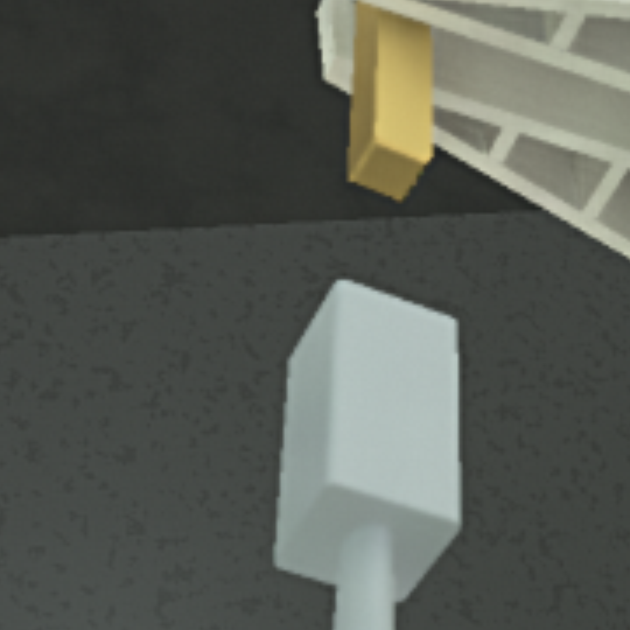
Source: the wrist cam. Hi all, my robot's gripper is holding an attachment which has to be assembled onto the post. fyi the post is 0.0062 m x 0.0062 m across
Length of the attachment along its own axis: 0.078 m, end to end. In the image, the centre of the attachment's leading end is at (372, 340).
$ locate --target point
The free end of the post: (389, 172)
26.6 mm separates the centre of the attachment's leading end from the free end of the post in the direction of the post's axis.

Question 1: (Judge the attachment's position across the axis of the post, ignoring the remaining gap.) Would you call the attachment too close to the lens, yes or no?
Yes

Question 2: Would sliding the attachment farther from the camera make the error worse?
No

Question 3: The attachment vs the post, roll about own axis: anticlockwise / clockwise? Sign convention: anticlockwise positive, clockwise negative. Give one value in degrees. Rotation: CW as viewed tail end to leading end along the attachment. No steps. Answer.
1

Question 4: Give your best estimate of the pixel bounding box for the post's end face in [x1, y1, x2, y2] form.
[353, 143, 425, 200]

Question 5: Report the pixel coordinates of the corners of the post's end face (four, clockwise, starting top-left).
(377, 143), (425, 162), (400, 200), (353, 181)

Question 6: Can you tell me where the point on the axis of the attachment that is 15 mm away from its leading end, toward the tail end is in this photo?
(368, 469)

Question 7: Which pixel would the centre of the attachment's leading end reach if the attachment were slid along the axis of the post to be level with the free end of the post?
(377, 149)

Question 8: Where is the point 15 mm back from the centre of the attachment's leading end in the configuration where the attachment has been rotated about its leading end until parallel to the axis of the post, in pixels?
(368, 469)
